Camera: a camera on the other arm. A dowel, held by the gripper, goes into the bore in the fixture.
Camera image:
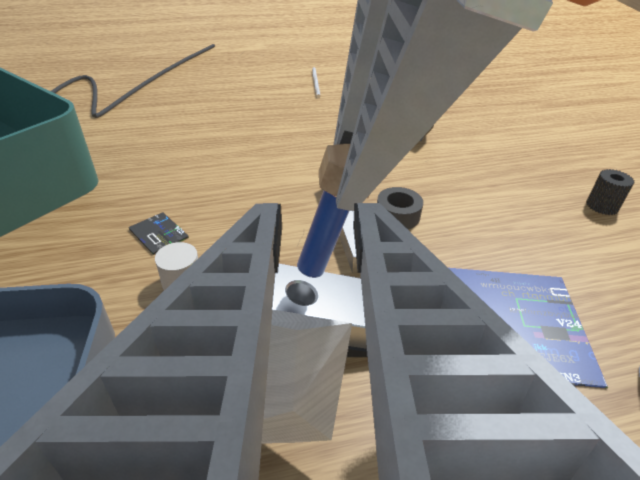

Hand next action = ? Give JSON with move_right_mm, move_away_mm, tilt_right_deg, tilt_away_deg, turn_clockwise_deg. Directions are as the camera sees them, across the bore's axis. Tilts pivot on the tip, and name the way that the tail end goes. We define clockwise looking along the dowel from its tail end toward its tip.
{"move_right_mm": 0.5, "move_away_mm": 0.3, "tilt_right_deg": 0, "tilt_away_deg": 0, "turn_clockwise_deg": 0}

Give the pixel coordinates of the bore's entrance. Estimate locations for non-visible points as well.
[301, 292]

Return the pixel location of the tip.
[310, 268]

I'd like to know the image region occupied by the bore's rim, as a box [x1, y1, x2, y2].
[287, 281, 316, 304]

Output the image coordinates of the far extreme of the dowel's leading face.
[313, 260]

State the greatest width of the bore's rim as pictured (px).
30 px

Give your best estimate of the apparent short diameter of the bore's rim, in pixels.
21 px

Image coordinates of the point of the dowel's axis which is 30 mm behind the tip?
[330, 217]

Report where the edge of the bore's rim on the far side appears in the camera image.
[305, 283]

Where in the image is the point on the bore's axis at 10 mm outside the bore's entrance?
[307, 278]

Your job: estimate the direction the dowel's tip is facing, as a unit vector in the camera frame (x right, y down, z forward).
[-0.28, 0.73, 0.62]

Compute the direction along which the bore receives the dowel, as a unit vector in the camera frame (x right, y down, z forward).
[-0.29, 0.73, 0.62]

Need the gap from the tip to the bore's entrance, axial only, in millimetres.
16.2 mm

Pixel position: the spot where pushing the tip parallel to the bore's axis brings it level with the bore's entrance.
[300, 292]

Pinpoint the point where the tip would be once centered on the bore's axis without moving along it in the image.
[311, 268]
